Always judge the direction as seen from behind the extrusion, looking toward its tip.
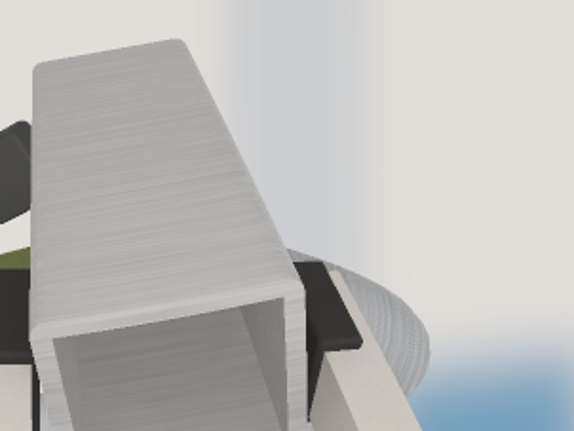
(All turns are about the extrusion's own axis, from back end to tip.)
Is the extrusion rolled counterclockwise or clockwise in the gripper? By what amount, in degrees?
counterclockwise, 11°
